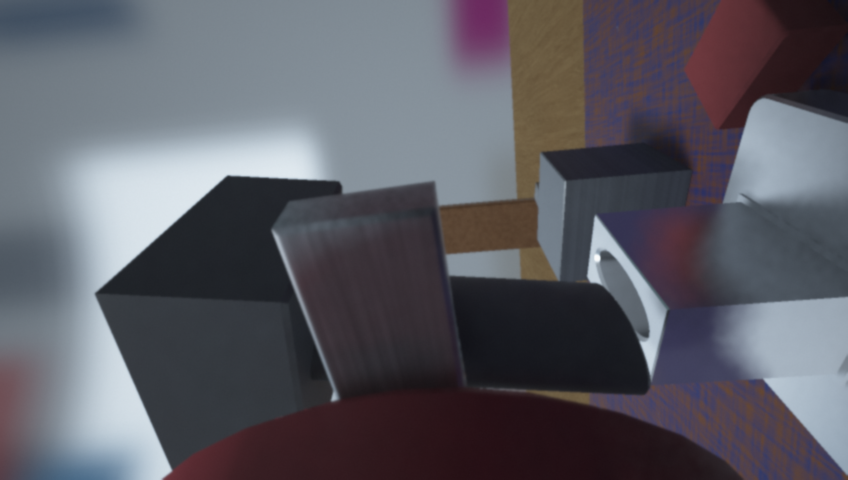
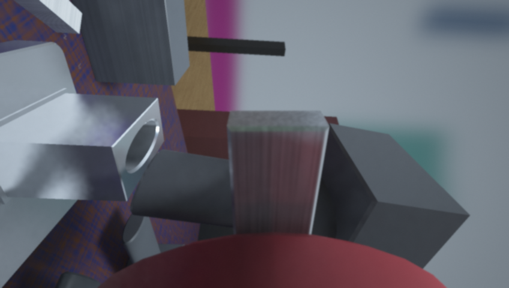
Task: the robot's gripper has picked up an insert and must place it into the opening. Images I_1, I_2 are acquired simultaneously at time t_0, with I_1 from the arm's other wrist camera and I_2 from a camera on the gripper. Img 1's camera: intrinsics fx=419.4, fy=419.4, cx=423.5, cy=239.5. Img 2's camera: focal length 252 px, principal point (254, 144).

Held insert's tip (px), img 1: (619, 332)
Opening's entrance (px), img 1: (618, 289)
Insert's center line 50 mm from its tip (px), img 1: (420, 322)
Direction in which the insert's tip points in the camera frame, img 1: [1.00, 0.05, 0.01]
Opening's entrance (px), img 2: (144, 143)
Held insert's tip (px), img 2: (147, 177)
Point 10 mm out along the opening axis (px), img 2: (166, 144)
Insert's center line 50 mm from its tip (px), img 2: (270, 195)
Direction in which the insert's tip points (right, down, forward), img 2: [-0.98, -0.16, -0.11]
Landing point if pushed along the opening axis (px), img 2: (126, 176)
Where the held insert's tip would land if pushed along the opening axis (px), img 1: (653, 329)
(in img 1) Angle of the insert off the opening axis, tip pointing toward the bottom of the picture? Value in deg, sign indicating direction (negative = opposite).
7
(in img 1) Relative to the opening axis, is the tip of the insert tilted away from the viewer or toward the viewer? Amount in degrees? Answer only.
Away, 5 degrees
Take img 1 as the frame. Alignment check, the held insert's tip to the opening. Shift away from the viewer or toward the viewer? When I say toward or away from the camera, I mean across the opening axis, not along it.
Away
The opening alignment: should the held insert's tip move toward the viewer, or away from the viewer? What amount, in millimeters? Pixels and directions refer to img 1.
Away, 17.6 mm
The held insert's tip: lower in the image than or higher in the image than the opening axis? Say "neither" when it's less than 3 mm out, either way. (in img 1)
Lower
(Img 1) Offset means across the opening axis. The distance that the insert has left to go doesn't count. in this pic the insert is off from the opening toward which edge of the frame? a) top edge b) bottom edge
b
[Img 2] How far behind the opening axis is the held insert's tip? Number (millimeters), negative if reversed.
-15.1
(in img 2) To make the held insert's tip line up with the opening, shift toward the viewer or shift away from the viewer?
Away
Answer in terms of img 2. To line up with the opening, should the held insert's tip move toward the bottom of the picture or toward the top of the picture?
Up
